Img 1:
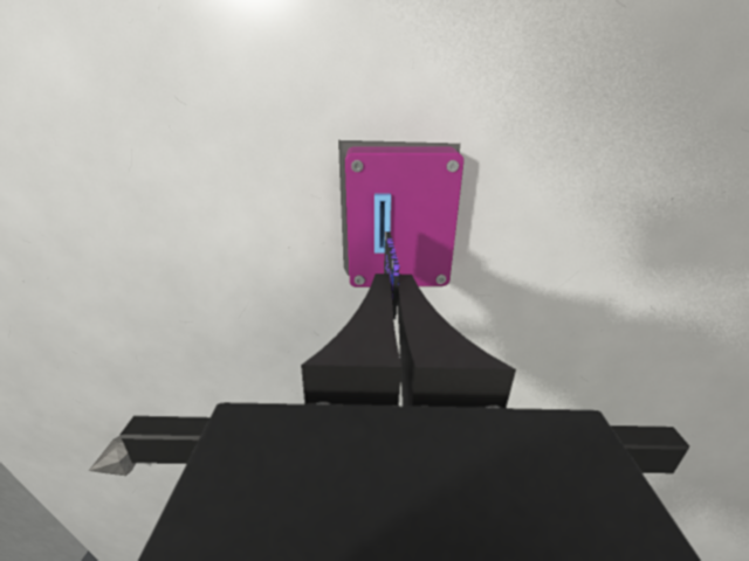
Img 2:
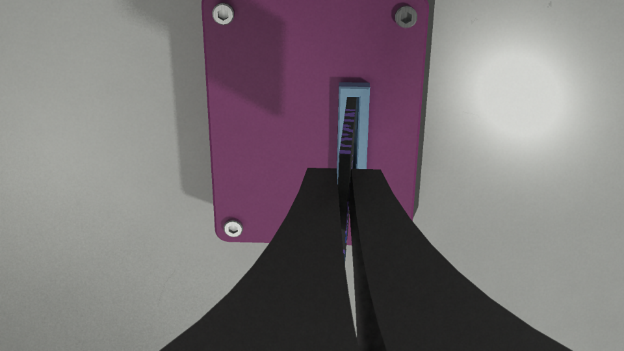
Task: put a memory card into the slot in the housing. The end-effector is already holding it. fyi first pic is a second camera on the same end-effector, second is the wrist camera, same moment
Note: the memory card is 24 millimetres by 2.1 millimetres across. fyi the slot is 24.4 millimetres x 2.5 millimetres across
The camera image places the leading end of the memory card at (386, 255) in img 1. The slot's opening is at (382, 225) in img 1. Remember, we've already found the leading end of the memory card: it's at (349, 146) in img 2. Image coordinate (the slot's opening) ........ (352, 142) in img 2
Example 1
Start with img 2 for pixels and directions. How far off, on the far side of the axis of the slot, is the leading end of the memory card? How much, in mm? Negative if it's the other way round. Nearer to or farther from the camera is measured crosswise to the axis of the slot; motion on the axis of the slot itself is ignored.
-7
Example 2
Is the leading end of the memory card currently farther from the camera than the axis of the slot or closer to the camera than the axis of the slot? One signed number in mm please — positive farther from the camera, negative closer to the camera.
-7
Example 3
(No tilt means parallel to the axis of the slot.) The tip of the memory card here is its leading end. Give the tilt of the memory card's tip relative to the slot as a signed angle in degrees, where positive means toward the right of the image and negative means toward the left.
+3°
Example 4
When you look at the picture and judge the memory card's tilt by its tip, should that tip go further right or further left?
The tip should go further left.
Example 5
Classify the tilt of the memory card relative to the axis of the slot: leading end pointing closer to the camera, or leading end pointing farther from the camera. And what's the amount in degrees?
2 degrees farther
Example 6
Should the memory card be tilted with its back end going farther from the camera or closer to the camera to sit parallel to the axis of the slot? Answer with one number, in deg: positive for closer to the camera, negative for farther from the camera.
-2
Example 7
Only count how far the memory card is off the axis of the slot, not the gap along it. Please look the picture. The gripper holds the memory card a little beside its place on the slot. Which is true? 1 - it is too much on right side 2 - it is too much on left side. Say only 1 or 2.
2
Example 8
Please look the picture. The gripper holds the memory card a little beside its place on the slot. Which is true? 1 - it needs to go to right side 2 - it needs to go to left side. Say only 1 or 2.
1
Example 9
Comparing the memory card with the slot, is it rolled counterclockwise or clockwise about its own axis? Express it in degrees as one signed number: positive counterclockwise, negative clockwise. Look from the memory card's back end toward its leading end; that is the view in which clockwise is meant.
-1
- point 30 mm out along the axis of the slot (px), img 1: (385, 251)
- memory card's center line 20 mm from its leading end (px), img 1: (391, 278)
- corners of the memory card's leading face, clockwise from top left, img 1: (385, 231), (390, 231), (387, 278), (383, 278)
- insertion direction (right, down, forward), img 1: [-0.03, -0.49, 0.87]
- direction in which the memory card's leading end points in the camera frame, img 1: [-0.08, -0.51, 0.86]
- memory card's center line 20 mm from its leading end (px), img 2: (345, 184)
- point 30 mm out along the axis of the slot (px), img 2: (353, 197)
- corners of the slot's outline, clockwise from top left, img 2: (349, 97), (359, 97), (355, 185), (346, 184)
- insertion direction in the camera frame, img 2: [0.04, -0.45, 0.89]
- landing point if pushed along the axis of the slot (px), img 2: (348, 115)
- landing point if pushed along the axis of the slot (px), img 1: (384, 239)
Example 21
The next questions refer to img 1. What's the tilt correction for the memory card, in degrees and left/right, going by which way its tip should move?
3° right
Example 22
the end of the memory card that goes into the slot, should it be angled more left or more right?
right
